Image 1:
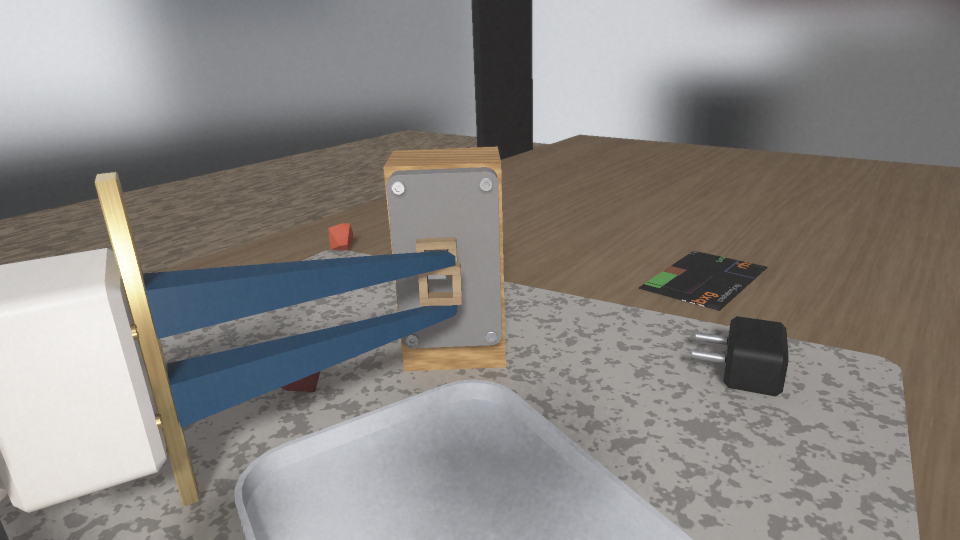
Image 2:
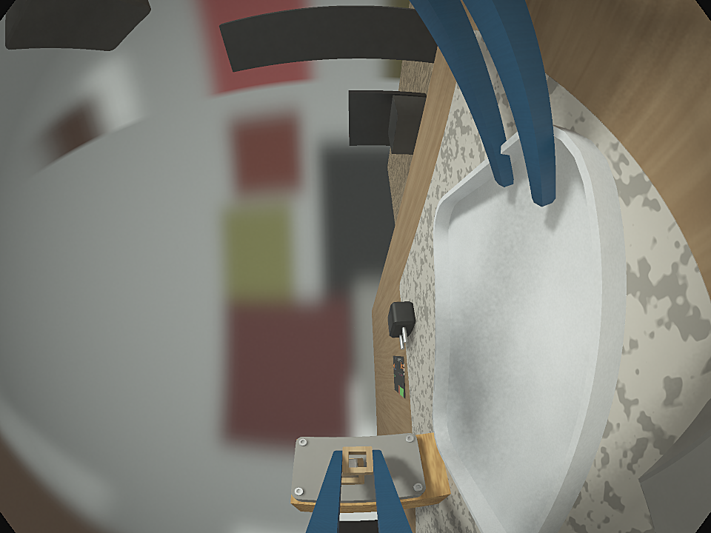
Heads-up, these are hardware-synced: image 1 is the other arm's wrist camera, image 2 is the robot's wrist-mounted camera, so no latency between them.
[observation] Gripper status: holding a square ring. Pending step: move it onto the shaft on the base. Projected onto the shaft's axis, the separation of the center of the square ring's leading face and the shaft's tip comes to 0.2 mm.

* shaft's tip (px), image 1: (435,270)
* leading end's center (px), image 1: (440,280)
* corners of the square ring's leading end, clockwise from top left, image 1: (418,262), (460,261), (461,298), (421,299)
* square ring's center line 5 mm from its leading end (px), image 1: (440,285)
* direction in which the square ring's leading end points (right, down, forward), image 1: [-0.01, -0.39, 0.92]
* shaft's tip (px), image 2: (349,465)
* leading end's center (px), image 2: (357,462)
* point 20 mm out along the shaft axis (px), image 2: (348,454)
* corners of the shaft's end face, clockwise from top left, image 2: (342,459), (355,459), (356,471), (342,471)
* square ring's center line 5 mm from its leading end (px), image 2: (357,459)
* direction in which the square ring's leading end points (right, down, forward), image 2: [0.01, 0.88, 0.48]
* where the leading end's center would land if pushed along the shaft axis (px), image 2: (357,462)
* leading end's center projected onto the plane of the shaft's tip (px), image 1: (440,280)
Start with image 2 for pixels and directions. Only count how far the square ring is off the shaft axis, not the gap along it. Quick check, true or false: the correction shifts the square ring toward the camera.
True
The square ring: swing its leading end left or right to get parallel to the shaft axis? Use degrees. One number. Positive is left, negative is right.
0
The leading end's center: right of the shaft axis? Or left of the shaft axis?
right
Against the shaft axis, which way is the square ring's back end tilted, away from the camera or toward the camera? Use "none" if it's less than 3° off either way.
none
